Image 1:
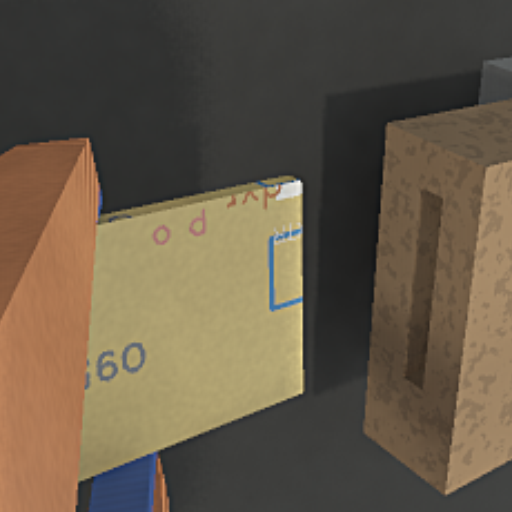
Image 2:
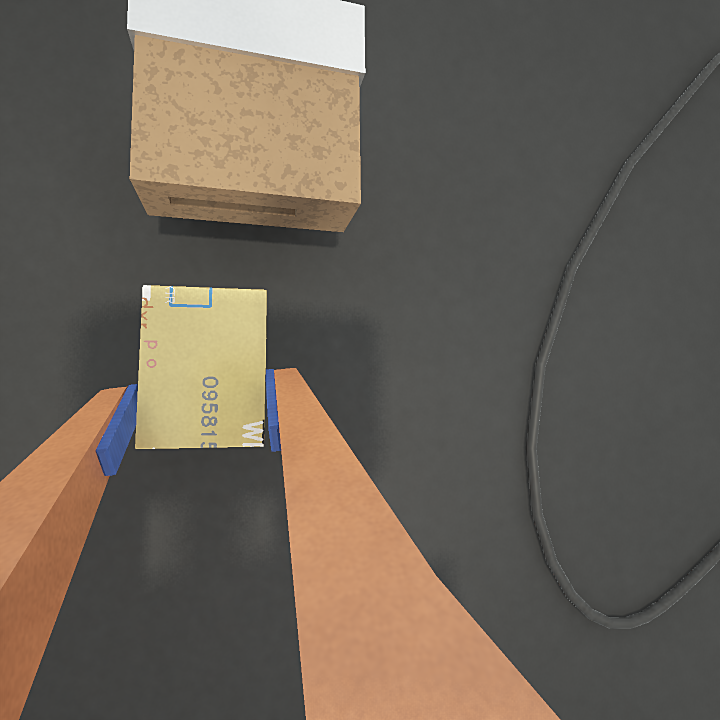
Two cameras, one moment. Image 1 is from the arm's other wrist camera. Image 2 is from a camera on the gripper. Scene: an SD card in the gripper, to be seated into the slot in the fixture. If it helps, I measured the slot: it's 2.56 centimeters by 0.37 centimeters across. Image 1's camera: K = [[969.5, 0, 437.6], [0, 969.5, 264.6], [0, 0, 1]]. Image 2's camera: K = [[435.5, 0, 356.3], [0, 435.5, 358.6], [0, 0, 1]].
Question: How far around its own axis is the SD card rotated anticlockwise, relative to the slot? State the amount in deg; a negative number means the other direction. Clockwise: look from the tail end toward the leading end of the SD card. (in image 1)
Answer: 5
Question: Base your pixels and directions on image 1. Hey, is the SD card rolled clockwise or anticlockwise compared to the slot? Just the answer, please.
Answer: Anticlockwise
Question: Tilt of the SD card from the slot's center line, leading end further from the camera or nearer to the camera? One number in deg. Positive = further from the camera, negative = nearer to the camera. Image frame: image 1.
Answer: 1
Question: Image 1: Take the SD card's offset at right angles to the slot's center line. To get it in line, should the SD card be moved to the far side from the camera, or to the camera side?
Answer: To the far side from the camera, 2.3 mm.
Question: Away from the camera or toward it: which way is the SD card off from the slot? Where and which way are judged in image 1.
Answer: toward
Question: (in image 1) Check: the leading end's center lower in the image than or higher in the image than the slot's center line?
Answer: Higher
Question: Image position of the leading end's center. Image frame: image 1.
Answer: (297, 287)
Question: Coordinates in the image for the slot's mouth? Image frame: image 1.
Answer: (422, 292)
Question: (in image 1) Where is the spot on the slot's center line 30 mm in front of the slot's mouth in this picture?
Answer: (196, 372)
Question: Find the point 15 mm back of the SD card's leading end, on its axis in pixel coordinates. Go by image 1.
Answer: (168, 327)
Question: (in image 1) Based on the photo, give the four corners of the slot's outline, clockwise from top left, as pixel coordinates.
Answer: (421, 187), (443, 198), (422, 390), (403, 377)
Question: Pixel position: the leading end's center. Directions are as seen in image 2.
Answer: (207, 288)
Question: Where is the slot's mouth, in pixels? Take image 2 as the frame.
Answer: (235, 207)
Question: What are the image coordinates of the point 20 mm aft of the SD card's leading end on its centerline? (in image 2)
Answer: (203, 386)
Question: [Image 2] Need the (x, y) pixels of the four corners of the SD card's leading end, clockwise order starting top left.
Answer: (142, 284), (266, 289), (267, 292), (146, 287)
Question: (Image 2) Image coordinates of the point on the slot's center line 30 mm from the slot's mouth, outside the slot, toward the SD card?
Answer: (233, 349)
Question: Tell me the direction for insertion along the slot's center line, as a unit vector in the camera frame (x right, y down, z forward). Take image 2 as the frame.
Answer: [-0.01, -1.00, 0.09]
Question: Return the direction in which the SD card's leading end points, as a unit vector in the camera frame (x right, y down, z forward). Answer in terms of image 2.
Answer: [-0.01, -0.99, 0.11]
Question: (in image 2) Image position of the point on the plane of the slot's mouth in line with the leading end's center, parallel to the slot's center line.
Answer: (208, 206)
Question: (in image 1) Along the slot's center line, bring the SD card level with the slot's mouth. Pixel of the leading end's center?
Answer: (420, 249)
